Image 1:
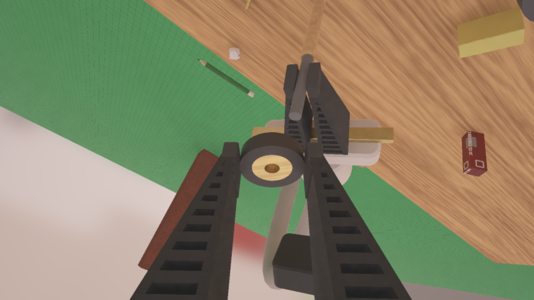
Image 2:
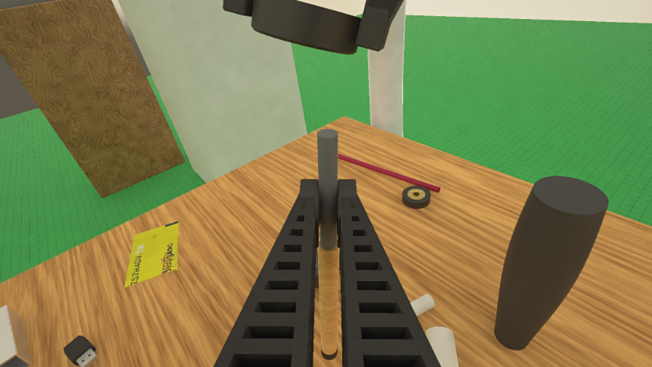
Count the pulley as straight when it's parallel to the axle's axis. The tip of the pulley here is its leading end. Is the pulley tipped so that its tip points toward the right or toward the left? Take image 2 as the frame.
Its tip points toward the left.
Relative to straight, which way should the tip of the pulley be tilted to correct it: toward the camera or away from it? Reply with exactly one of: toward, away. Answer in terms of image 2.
away
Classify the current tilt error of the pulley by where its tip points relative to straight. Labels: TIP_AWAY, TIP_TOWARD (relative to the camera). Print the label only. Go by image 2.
TIP_TOWARD
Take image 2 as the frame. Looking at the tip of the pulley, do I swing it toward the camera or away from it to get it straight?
Away
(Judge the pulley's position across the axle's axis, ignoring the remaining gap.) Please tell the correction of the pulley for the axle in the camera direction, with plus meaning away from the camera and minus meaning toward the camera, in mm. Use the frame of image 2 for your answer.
-4 mm
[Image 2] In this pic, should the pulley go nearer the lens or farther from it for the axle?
Nearer
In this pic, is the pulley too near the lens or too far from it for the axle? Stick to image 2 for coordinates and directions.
Too far
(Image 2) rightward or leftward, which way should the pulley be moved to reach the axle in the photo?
rightward
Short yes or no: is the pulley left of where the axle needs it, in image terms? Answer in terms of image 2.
Yes
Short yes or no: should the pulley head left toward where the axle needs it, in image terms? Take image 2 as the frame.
No
